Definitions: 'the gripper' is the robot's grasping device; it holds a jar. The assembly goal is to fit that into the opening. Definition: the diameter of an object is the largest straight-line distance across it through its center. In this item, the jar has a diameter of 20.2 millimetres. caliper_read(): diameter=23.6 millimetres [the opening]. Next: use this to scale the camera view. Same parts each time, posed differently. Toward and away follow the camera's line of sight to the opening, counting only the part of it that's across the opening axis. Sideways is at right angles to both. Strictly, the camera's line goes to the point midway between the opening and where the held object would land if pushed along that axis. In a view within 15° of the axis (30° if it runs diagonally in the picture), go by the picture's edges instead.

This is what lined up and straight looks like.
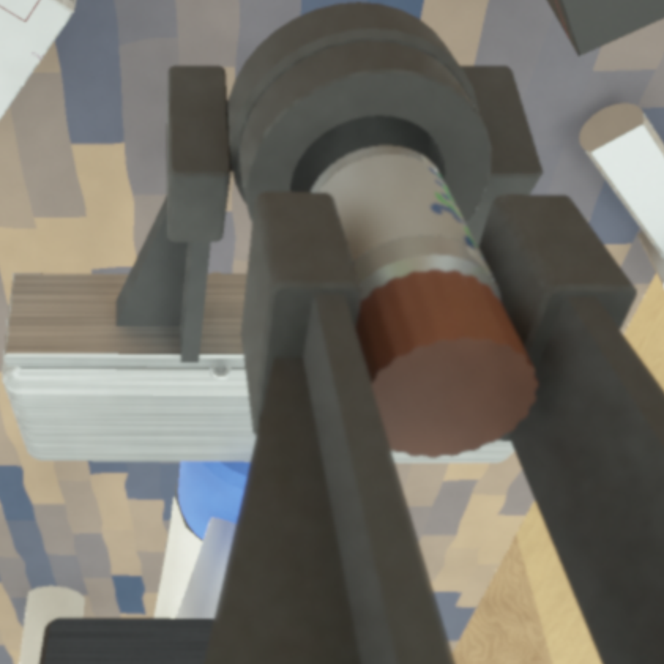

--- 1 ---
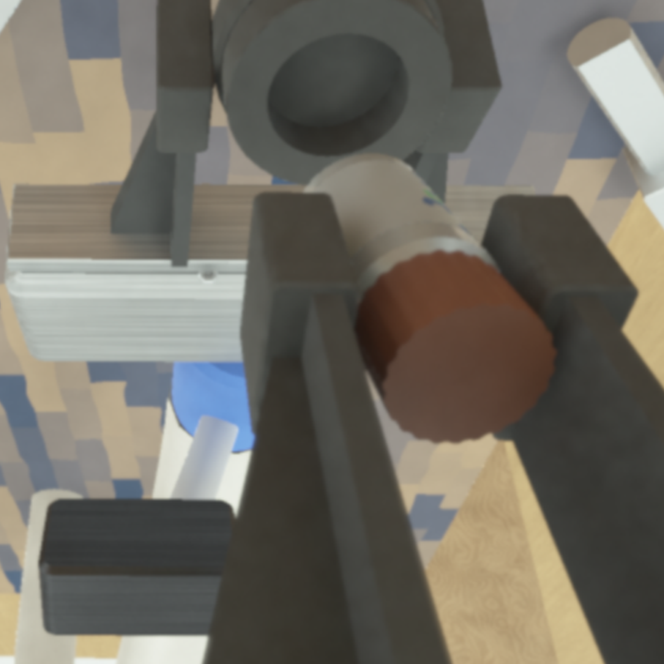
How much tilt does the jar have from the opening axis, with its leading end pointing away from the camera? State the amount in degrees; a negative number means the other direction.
10

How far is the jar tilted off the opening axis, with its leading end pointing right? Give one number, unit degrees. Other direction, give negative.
-10

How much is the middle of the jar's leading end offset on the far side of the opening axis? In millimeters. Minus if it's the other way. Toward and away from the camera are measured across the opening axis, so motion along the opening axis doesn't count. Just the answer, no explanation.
4.8
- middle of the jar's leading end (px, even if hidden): [356, 210]
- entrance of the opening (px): [337, 98]

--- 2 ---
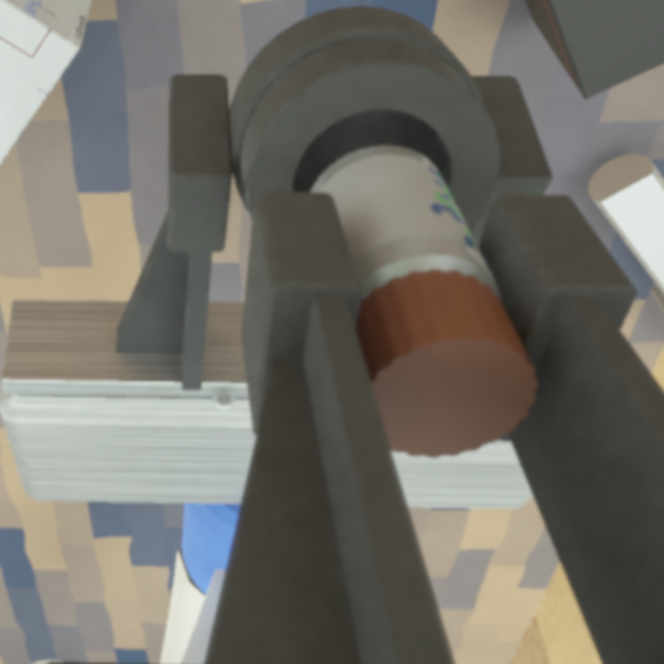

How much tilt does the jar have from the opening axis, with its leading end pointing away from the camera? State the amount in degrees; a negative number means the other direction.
-5

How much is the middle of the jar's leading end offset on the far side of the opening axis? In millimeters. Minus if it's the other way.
1.9
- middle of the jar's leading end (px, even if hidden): [372, 198]
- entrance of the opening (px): [371, 184]

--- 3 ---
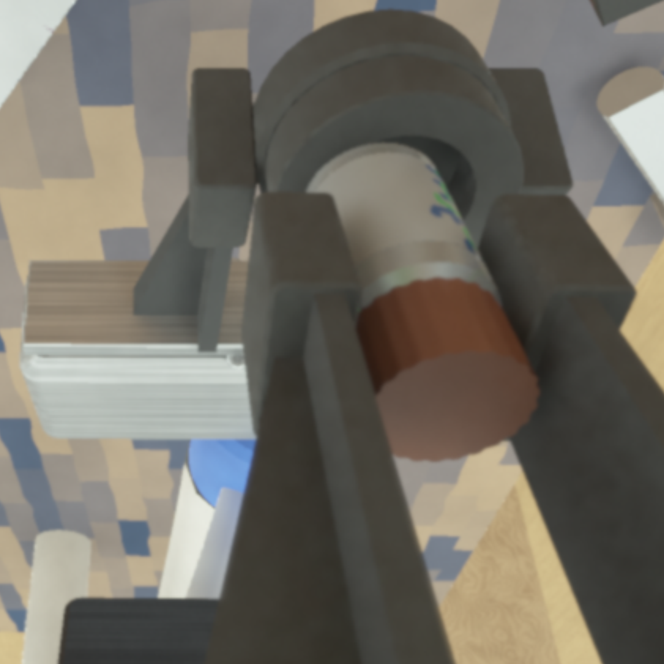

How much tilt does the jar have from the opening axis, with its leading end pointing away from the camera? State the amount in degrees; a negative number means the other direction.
0

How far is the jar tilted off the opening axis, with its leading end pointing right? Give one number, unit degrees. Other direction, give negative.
-2

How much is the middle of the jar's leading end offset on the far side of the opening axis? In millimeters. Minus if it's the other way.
-4.0
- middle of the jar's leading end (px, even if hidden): [368, 193]
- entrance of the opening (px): [395, 201]
